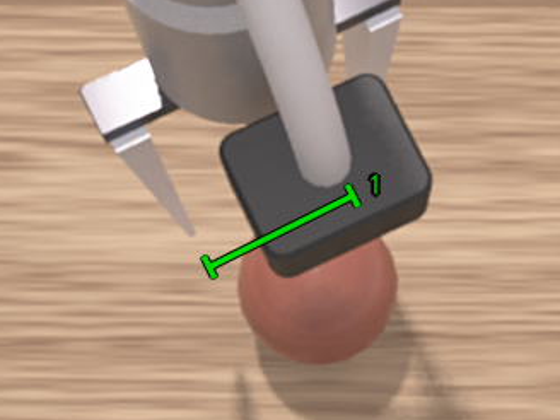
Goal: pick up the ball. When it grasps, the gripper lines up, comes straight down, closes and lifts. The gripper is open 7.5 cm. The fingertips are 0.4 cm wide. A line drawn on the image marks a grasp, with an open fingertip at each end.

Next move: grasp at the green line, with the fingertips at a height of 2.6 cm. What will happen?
It slips out as the fingers close.
